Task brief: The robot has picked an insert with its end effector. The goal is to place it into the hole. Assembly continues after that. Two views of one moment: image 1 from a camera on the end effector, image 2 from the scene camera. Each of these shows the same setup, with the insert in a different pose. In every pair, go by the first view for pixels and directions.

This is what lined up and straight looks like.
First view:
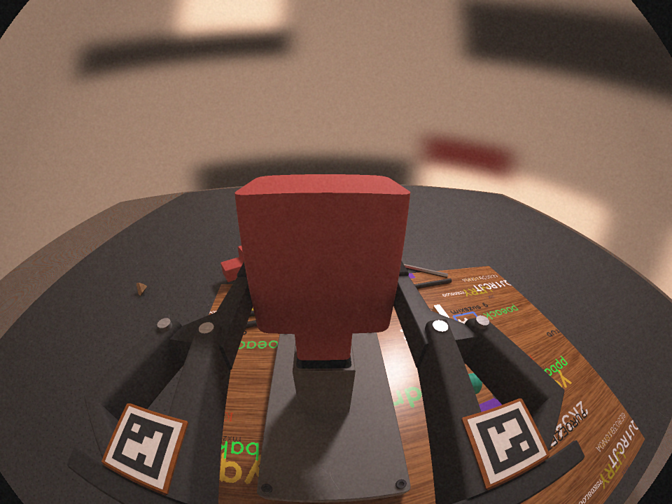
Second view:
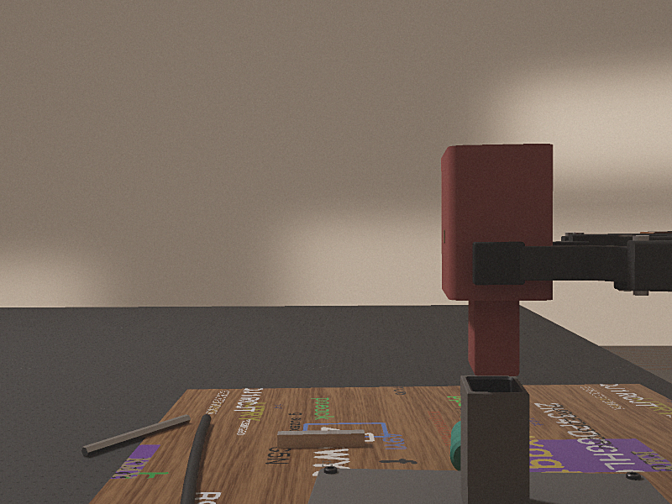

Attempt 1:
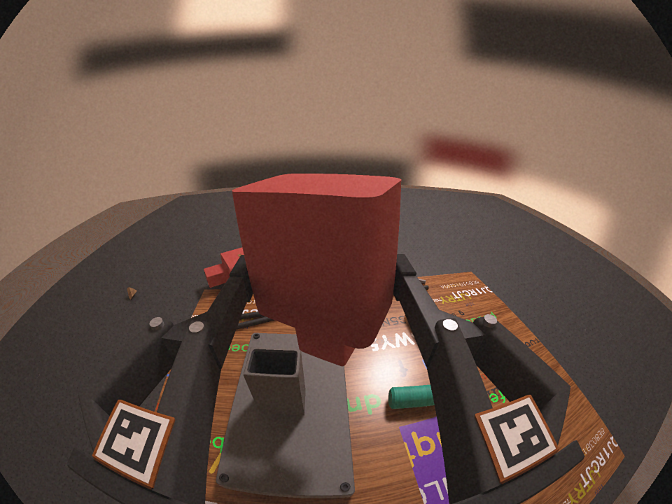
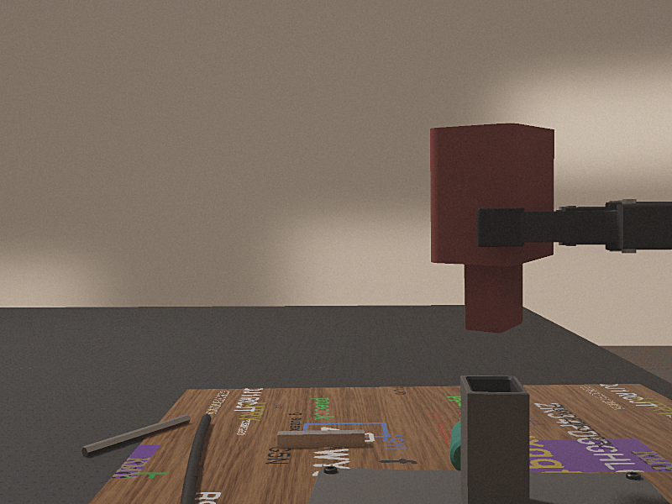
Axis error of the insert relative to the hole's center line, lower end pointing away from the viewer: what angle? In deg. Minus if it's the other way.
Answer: -1

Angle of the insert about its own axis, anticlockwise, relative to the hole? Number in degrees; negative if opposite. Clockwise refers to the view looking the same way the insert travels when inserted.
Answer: -29

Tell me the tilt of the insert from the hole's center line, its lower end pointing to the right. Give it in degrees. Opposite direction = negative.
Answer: 3
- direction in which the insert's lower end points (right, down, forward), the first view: [0.05, 0.89, 0.45]
